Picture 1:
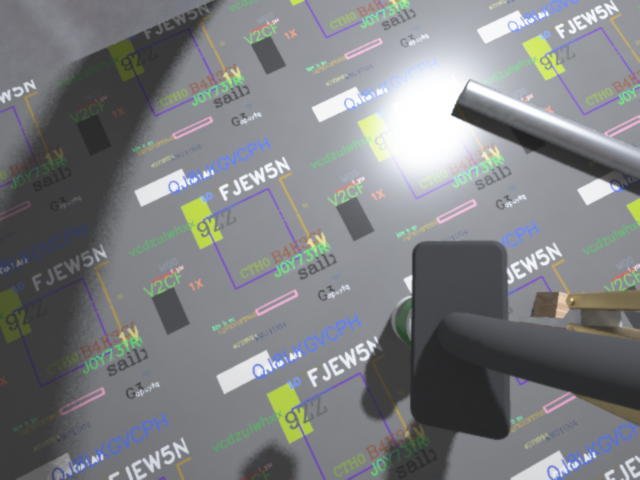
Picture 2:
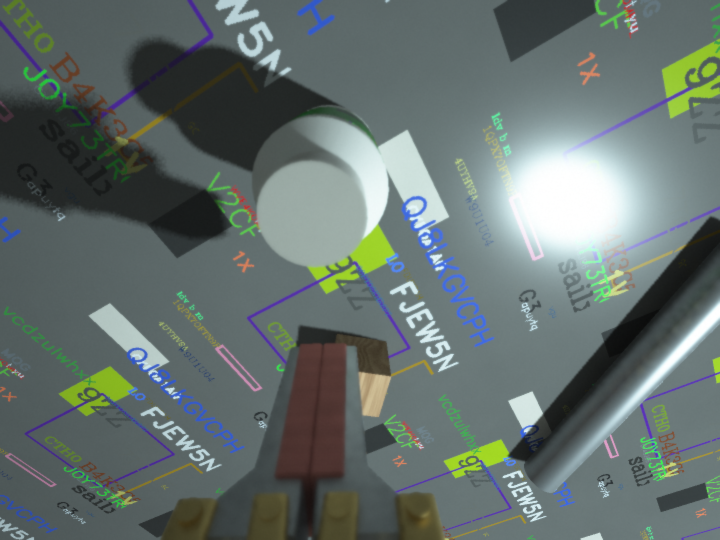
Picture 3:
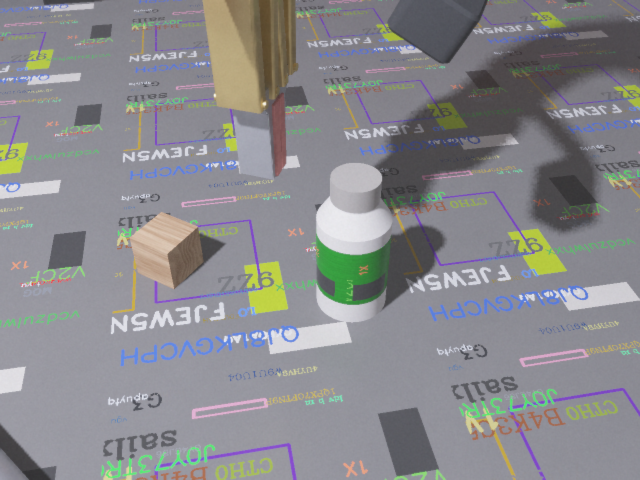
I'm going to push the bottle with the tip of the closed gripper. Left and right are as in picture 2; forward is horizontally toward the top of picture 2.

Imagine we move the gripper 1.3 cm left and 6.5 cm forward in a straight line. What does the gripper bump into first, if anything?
The bottle
